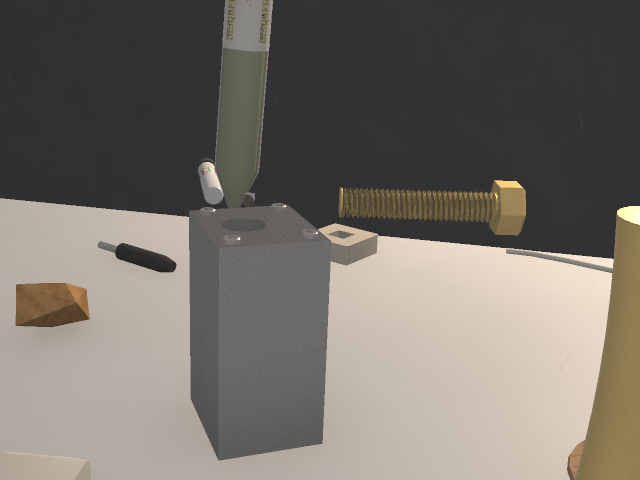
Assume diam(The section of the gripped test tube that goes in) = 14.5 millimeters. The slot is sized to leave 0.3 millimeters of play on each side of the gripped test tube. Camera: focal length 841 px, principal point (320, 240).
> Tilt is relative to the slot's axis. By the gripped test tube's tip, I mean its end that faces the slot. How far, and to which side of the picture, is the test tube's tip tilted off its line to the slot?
4° to the left
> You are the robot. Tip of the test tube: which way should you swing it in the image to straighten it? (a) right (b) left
a
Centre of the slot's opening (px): (243, 224)
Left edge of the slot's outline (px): (221, 224)
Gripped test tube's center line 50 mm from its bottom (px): (245, 55)
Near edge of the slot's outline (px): (243, 231)
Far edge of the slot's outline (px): (243, 218)
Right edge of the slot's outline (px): (266, 225)
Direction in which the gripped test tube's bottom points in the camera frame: [-0.10, 0.95, 0.30]
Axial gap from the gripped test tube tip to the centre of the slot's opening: 5.7 mm
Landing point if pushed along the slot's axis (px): (233, 224)
